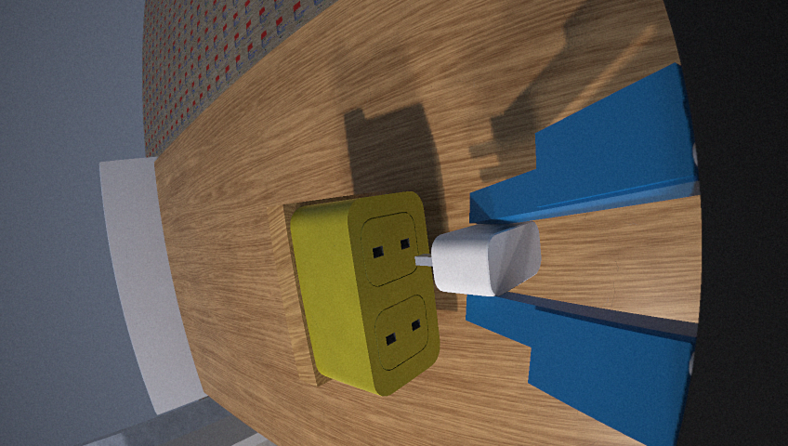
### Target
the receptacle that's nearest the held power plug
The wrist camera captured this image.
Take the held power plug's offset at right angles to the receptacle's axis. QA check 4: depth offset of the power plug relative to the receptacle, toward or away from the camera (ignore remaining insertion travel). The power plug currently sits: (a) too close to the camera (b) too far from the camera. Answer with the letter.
a
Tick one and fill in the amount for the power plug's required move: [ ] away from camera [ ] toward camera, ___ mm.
Away from camera, 1.6 mm
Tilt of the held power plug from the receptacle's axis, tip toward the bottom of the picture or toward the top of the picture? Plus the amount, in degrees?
Up, 1°
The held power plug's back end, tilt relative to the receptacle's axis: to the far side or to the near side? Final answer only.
Near side
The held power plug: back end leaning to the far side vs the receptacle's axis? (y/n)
No
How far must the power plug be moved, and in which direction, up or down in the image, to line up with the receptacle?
3.4 mm up
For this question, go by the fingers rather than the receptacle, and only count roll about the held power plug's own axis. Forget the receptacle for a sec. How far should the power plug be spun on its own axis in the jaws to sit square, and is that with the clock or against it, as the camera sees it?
14 degrees with the clock
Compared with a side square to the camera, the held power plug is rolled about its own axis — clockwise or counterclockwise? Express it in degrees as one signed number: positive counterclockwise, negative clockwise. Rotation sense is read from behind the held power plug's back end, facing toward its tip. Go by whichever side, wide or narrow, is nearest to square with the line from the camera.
14
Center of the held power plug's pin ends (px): x=434, y=254
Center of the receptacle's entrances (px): x=392, y=247
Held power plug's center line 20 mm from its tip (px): x=468, y=255
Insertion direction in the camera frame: [-0.75, 0.05, 0.66]
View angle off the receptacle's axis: 49°
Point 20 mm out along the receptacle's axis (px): x=422, y=247
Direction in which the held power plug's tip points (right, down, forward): [-0.68, 0.03, 0.73]
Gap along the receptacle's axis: 28.4 mm
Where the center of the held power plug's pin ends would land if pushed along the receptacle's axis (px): x=390, y=254
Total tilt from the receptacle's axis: 6°
